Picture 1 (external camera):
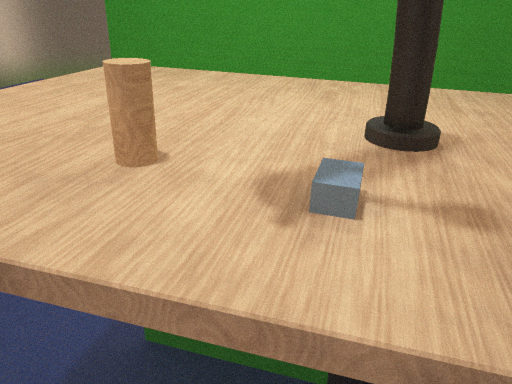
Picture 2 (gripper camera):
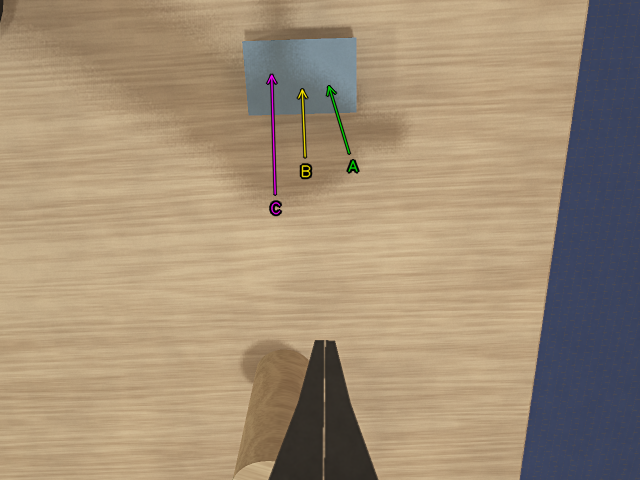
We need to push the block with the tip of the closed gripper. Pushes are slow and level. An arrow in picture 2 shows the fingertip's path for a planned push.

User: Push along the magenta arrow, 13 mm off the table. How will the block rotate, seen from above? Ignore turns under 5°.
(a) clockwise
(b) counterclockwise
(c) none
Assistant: a
